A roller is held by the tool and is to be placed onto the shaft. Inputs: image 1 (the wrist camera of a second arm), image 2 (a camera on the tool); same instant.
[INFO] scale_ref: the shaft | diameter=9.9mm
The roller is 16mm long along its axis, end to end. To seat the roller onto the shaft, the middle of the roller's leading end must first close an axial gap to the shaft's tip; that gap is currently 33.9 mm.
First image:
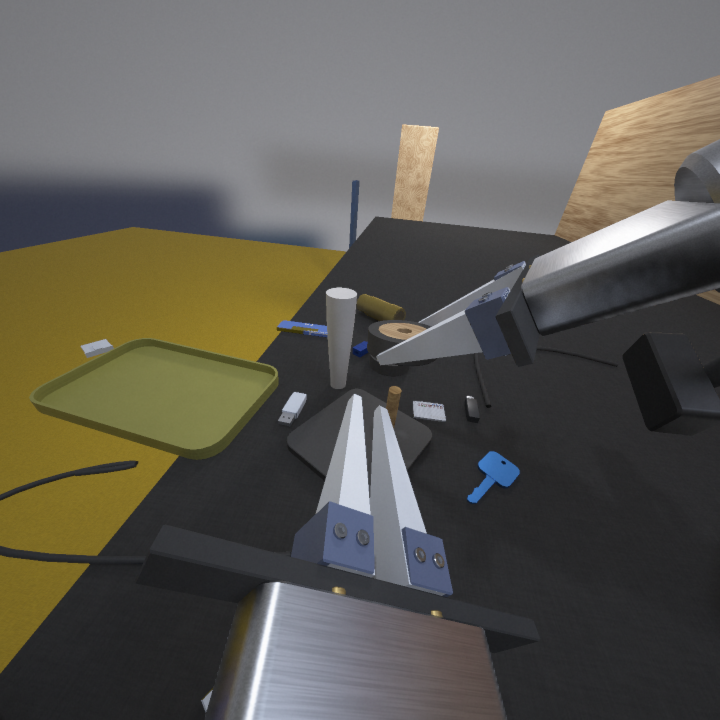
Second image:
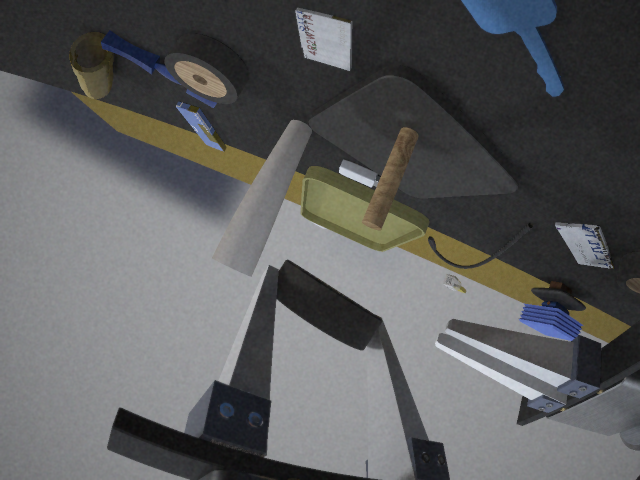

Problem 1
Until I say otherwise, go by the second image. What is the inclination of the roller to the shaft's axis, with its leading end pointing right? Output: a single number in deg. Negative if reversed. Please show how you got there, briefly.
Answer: Leading end at (334, 289)
10 mm back along its center line: (322, 308)
If it were straight, that would be at (325, 309)
The difference has a component of 3.4 px left
At about 2.21 px/mm, that's 3.4 / 2.21 = 1.5 mm
Its back end leans asin(1.5 / 10) = 9° that way, so its leading end points right
Answer: 9
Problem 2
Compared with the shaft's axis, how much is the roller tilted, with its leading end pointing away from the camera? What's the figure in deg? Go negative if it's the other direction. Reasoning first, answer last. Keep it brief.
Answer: If it were straight, the roller would be seen about 88° from end-on
It's seen about 91° from end-on
Its back end leans 91 - 88 = 3° farther from the camera, so its leading end points closer to the camera
Answer: -3
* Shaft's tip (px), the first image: (395, 390)
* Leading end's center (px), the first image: (402, 351)
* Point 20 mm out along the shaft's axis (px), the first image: (398, 369)
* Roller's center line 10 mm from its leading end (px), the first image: (403, 338)
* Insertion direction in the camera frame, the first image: [-0.08, 0.83, 0.55]
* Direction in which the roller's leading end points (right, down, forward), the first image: [-0.06, 0.91, 0.41]
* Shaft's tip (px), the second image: (371, 225)
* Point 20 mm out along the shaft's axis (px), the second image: (354, 265)
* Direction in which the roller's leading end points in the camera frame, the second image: [0.54, -0.84, 0.08]
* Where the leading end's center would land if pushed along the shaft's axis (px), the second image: (364, 222)
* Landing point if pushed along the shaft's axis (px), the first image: (395, 387)
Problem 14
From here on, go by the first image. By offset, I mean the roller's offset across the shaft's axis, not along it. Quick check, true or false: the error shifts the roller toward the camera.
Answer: False
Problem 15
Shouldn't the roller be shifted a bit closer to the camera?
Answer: Yes
